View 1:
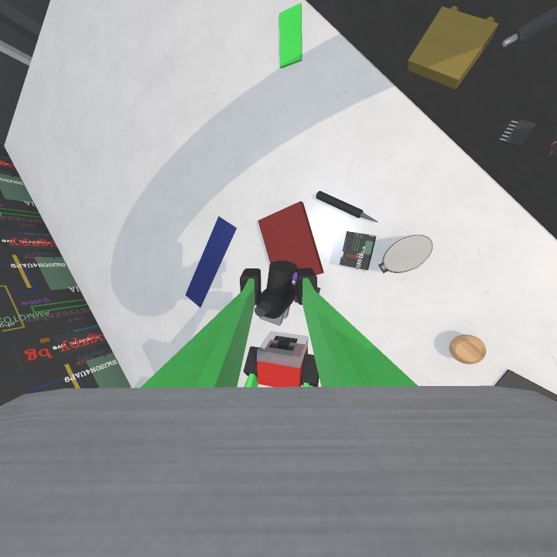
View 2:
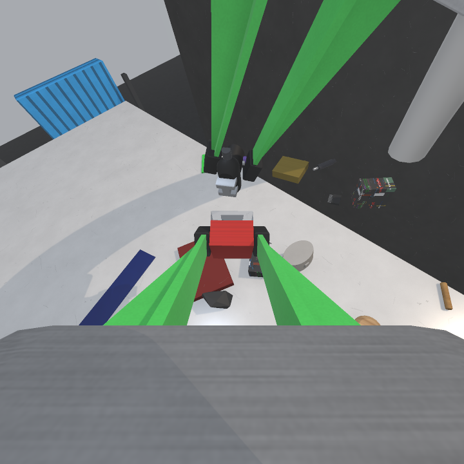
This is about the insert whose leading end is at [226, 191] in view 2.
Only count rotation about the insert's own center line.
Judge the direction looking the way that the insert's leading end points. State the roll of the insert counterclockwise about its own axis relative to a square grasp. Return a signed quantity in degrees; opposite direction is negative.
-23

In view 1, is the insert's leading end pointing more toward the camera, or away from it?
away
